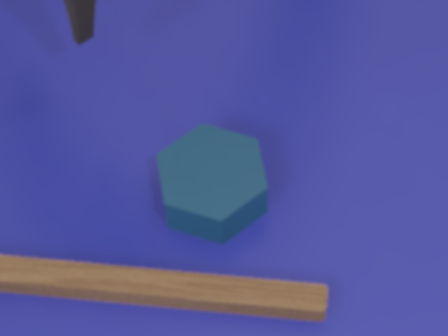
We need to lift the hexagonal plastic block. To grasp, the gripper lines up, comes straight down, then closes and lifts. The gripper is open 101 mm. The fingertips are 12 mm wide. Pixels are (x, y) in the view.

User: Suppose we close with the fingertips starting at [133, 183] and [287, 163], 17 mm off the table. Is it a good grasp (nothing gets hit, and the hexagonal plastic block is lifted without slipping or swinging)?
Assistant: Yes
